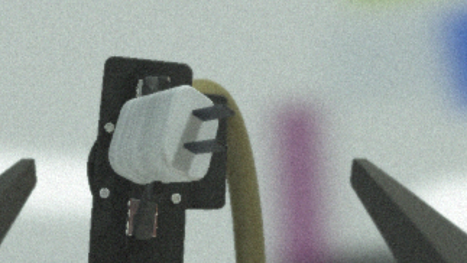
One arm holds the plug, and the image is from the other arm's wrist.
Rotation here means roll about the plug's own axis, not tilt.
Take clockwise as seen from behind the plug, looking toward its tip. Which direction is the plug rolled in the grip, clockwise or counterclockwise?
Counterclockwise

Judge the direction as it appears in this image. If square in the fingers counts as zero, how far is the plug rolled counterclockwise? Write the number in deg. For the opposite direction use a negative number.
-14

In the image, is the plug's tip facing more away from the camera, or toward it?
Toward
